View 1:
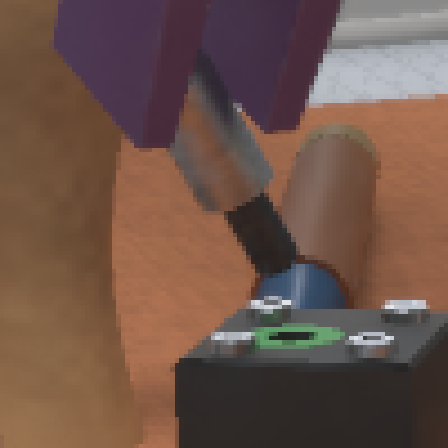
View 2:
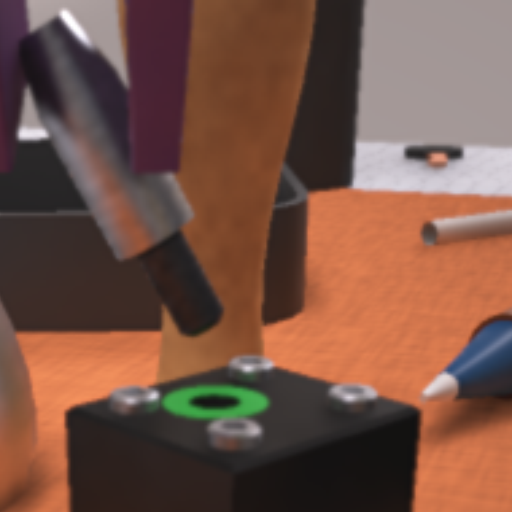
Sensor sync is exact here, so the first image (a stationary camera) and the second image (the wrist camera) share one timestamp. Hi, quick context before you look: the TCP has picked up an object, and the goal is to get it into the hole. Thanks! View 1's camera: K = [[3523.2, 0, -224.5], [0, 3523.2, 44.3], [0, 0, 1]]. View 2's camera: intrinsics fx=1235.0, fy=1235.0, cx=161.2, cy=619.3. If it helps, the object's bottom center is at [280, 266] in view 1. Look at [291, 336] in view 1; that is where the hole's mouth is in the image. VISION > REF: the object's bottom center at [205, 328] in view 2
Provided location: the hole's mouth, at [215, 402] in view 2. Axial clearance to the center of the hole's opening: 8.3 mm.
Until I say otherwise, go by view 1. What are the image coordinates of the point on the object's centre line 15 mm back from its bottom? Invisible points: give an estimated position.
[220, 160]
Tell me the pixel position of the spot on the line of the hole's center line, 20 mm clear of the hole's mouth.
[283, 164]
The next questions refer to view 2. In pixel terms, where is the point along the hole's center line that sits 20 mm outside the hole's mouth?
[217, 216]
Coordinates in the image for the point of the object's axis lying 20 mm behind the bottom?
[112, 157]
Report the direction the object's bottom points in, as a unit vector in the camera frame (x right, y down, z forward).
[0.49, 0.78, 0.38]
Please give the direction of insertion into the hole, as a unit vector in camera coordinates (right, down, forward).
[0.01, 0.89, 0.46]
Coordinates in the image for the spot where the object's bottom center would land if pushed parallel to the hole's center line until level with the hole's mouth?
[205, 402]
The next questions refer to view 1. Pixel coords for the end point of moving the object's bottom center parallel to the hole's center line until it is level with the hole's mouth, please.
[283, 338]
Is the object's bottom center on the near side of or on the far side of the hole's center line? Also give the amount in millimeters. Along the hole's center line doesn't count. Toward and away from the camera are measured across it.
0.7 mm to the near side
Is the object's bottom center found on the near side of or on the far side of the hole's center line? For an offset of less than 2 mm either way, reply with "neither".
neither
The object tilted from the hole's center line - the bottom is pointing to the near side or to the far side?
Far side
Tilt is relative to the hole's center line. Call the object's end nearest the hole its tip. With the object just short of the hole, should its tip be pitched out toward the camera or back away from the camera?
Out toward the camera
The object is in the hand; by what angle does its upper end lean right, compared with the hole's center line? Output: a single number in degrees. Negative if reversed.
-24
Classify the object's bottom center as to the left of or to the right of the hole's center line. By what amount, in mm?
0.9 mm left
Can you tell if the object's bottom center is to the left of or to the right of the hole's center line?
Left
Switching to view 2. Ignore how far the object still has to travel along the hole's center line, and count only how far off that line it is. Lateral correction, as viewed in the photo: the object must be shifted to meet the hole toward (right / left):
Right
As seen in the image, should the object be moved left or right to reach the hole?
Right
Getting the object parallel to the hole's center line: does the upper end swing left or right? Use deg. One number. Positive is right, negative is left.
29
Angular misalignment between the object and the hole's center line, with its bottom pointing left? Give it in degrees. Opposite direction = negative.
-29
